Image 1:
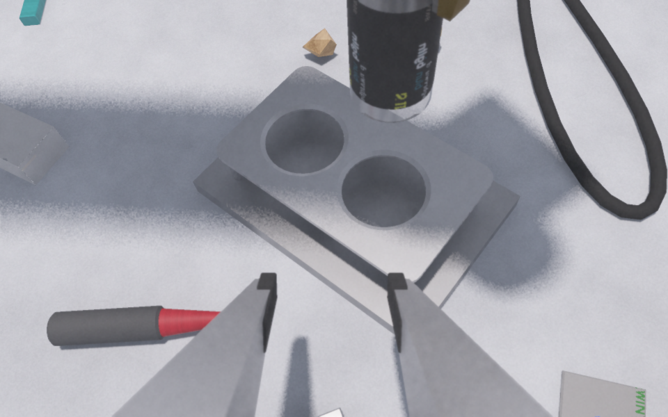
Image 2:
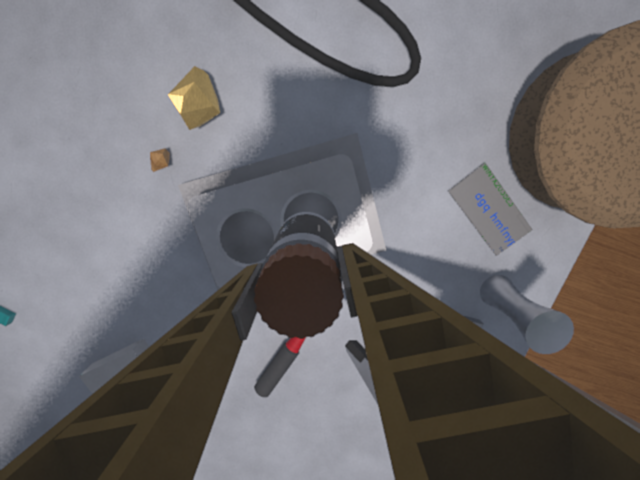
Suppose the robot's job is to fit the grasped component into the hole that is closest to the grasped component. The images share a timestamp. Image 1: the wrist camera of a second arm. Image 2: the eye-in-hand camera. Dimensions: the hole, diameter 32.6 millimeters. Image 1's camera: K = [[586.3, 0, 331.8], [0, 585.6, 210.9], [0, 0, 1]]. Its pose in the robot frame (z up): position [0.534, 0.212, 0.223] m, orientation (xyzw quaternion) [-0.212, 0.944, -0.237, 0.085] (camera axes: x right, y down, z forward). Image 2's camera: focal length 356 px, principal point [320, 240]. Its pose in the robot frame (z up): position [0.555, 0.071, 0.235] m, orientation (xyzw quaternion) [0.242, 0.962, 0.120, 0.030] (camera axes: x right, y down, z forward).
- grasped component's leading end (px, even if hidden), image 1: [390, 94]
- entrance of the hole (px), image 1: [383, 188]
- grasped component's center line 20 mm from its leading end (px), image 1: [393, 47]
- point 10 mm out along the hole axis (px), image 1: [384, 174]
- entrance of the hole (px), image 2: [311, 220]
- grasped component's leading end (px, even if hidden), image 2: [306, 238]
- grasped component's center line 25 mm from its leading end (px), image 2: [304, 254]
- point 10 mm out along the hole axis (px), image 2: [310, 223]
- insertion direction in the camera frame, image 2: [0.00, -0.25, 0.97]
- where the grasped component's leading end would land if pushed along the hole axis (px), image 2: [310, 217]
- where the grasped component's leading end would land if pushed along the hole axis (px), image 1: [386, 184]
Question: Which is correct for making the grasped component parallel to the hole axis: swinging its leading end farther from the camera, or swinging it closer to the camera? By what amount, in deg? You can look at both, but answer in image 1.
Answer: 0 degrees
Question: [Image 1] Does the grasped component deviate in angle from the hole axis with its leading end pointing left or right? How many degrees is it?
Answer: 1 degree left
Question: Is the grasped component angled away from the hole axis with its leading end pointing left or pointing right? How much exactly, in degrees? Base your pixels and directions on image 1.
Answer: 1 degree left
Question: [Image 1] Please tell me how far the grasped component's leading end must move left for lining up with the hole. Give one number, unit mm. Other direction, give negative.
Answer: 1
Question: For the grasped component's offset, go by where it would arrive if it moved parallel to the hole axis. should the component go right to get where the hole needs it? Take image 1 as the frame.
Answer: no
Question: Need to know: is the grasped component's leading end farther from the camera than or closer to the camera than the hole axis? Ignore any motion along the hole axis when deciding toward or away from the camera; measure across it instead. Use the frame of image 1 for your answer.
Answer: farther
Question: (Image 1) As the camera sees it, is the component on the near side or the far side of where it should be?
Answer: the far side
